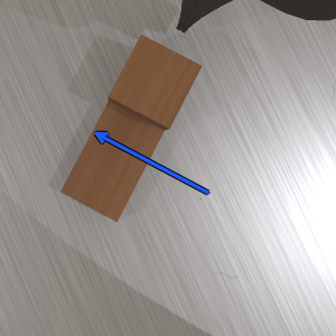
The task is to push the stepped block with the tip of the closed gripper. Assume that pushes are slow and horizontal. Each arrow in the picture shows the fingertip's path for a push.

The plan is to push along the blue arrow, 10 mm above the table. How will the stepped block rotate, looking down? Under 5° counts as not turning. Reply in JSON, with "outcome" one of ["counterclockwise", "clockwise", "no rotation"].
{"outcome": "clockwise"}
